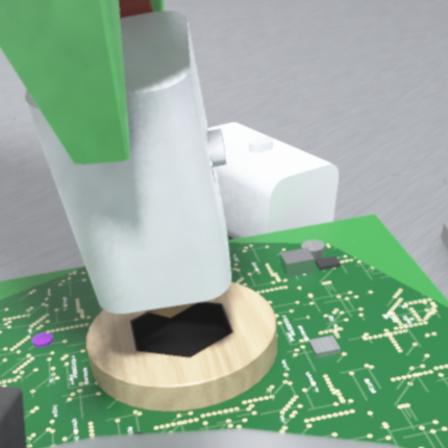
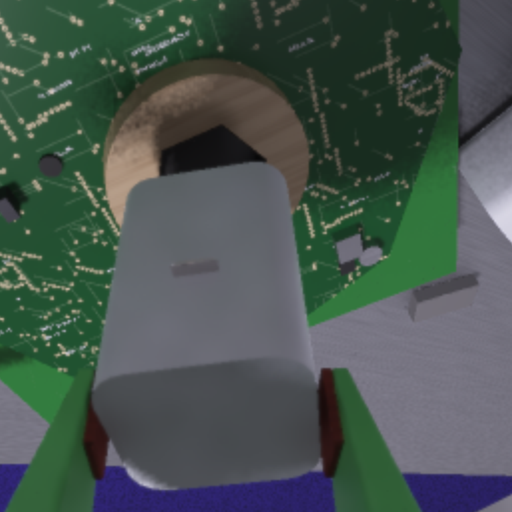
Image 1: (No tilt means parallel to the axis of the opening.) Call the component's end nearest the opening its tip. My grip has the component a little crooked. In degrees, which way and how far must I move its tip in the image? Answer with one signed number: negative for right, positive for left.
5.0°

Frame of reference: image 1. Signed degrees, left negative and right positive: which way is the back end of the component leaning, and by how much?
-5.0°

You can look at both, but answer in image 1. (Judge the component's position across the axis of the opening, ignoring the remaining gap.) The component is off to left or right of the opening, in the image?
Left

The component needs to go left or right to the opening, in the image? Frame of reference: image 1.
Right

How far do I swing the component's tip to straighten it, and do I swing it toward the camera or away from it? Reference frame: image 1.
10.0°, toward the camera

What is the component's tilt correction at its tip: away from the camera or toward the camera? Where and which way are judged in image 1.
The tip needs 10.0° toward the camera.

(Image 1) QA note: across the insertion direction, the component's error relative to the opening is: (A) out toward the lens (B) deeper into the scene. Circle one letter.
A

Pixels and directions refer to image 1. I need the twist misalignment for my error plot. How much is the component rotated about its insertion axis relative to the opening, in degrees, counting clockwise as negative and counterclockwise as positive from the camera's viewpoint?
-9.5°
